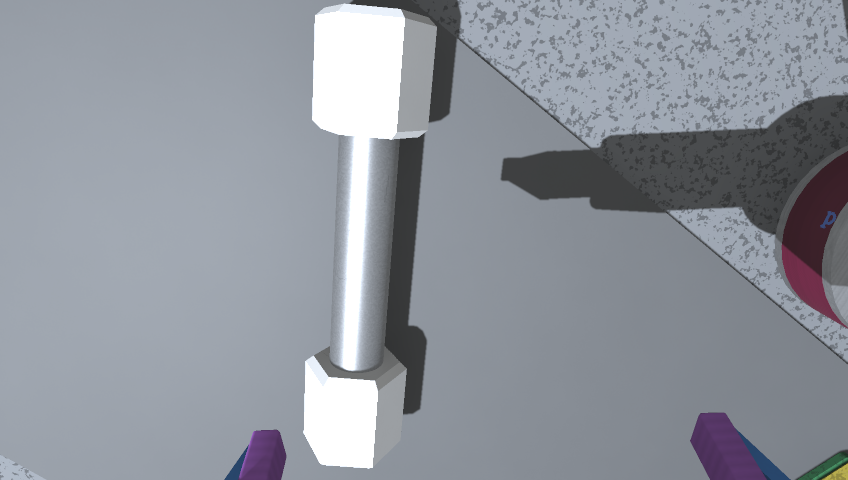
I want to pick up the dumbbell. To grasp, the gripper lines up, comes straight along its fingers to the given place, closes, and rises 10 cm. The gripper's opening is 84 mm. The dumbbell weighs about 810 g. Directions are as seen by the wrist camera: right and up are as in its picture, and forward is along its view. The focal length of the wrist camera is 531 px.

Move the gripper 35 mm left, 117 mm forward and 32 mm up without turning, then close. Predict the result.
It's held firmly, and lifts cleanly.
